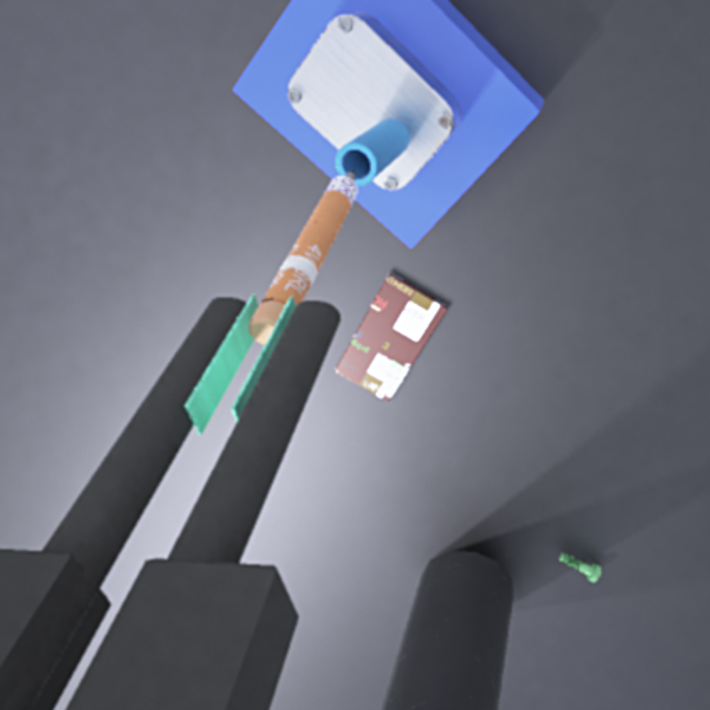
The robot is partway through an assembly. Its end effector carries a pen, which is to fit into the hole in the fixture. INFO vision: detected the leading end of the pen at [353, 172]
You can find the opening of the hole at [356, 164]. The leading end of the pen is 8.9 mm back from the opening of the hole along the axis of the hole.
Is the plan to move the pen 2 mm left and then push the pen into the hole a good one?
No. Tilt the pen's rear end 2° left and 12° up in the image, pivoting on its leading end. Then make that move, and slide it straight in.
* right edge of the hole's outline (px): [371, 165]
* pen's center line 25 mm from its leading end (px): [333, 208]
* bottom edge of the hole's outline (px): [358, 179]
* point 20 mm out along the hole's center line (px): [337, 179]
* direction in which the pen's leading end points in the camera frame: [0.07, -0.65, 0.75]
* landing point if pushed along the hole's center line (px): [361, 165]
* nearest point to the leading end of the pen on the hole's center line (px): [348, 170]
